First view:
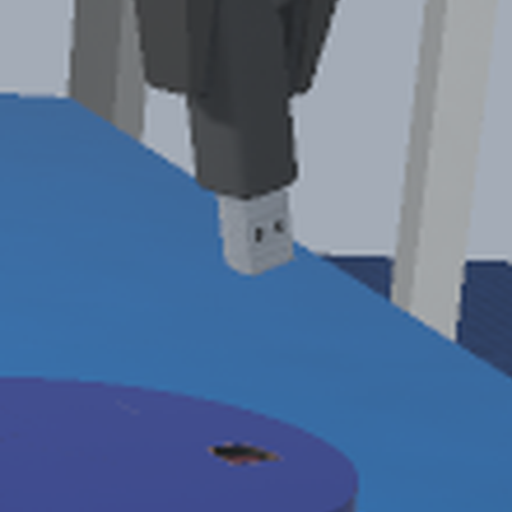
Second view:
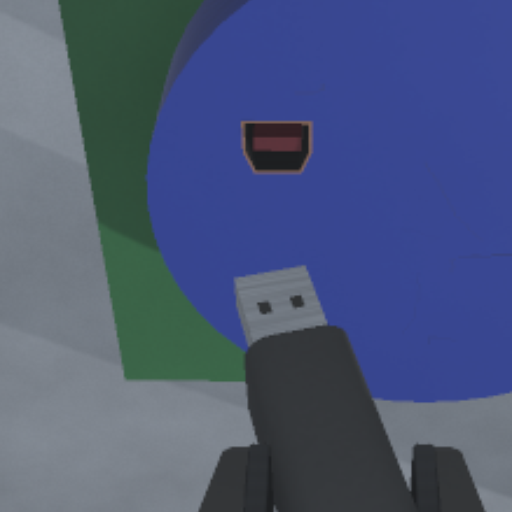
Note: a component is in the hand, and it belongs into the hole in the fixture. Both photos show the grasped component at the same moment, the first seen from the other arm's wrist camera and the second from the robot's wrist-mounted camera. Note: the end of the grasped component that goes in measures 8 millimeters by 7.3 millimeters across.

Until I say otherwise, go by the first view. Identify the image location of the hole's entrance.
(241, 453)
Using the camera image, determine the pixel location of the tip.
(256, 263)
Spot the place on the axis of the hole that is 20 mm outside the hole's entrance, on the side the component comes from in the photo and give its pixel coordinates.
(255, 319)
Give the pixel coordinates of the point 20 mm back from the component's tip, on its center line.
(241, 128)
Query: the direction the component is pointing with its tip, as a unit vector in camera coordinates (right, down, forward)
[0.10, 0.89, 0.44]
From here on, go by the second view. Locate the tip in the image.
(270, 294)
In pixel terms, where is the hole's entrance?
(277, 147)
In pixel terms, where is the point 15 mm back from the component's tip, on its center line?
(303, 391)
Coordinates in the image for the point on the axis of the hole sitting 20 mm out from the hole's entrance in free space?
(269, 245)
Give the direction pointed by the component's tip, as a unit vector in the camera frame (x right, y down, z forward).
[-0.27, -0.62, 0.74]
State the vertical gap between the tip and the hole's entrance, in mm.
28.2
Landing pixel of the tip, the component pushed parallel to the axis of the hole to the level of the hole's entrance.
(281, 148)
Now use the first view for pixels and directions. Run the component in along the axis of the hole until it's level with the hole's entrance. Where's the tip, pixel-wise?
(237, 453)
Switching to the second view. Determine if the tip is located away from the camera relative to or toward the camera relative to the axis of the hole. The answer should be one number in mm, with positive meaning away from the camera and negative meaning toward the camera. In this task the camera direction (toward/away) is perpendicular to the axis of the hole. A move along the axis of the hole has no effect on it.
0.2
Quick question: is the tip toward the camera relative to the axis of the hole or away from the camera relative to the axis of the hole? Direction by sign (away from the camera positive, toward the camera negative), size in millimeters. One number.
0.2
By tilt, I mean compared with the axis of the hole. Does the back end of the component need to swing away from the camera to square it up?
Yes
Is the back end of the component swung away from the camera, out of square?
No
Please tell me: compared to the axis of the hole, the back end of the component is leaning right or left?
Right
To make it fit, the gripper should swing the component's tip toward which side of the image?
Right
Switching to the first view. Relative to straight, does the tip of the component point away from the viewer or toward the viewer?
away
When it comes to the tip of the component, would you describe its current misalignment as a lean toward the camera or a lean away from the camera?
Away
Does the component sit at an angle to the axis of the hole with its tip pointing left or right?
Right
